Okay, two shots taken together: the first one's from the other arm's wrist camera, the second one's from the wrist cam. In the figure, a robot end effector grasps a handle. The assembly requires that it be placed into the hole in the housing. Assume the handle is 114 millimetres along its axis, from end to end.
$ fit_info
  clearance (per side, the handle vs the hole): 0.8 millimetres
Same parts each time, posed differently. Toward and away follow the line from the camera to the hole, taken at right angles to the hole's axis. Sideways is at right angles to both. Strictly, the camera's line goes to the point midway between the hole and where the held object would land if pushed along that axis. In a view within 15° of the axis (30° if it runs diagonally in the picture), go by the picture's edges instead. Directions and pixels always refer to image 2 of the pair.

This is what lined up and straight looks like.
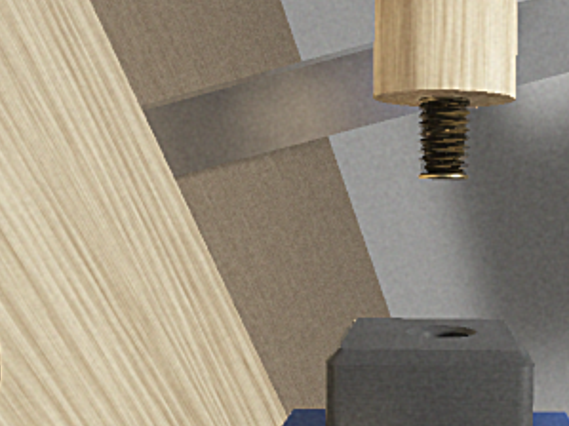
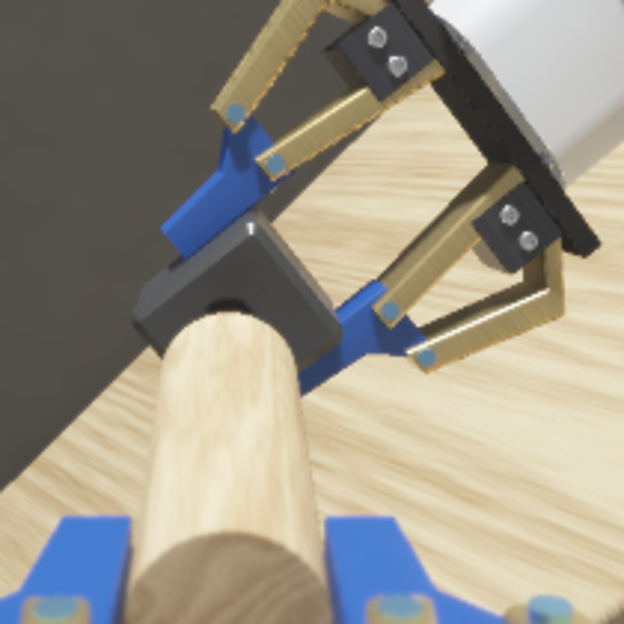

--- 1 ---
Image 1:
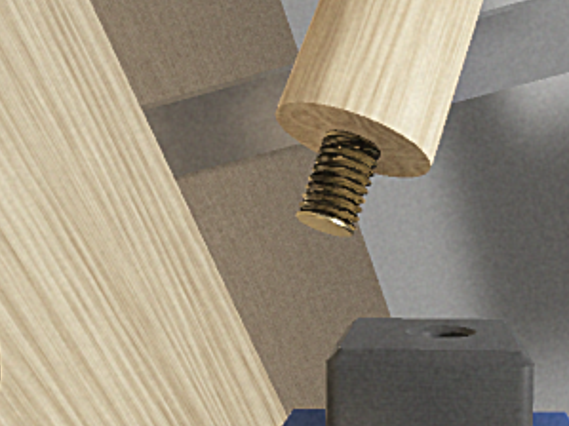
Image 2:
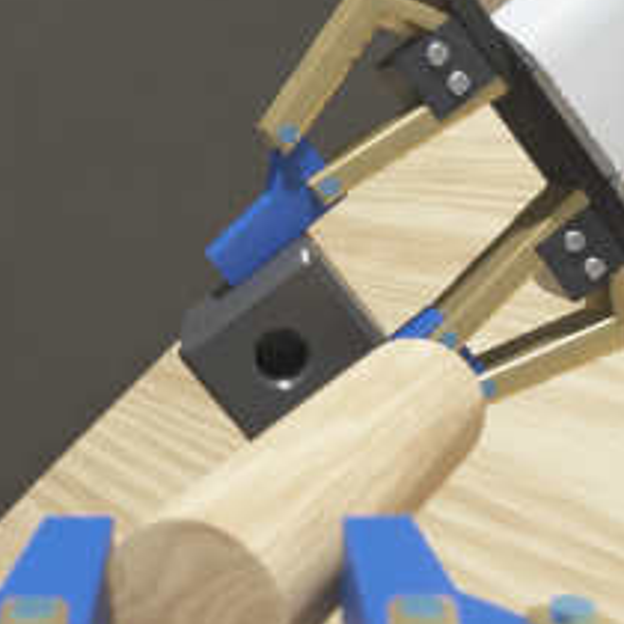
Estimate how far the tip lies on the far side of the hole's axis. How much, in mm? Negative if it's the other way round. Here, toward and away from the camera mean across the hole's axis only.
11.1
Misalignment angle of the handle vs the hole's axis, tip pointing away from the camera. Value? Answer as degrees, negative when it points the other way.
11.2
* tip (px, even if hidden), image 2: (434, 389)

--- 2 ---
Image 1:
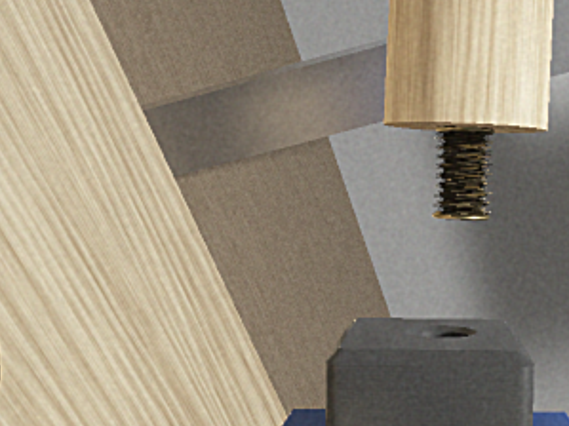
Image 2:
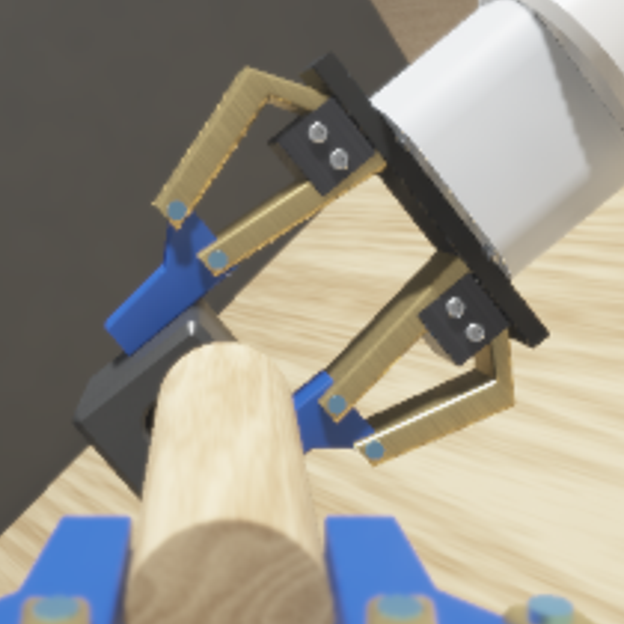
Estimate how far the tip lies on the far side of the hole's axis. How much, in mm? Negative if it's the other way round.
-14.9
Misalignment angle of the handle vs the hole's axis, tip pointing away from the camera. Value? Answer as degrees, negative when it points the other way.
2.5
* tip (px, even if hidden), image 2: (225, 392)

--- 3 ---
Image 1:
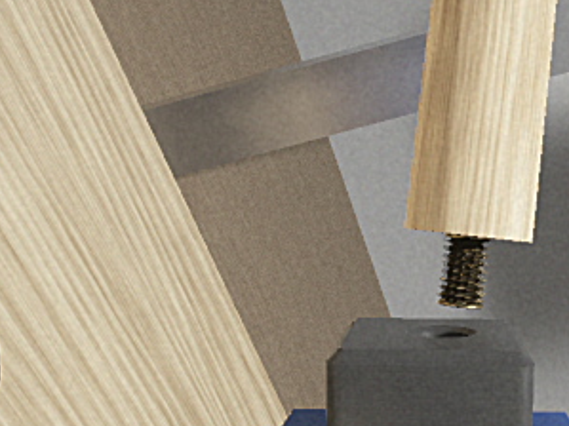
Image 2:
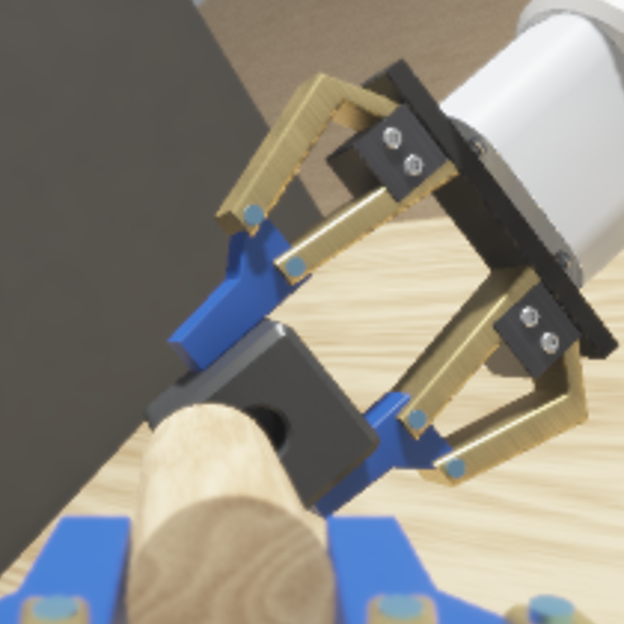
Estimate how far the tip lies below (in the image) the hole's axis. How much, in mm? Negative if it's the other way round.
4.7
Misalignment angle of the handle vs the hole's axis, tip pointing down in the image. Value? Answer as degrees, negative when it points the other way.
2.6
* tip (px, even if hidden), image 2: (206, 461)
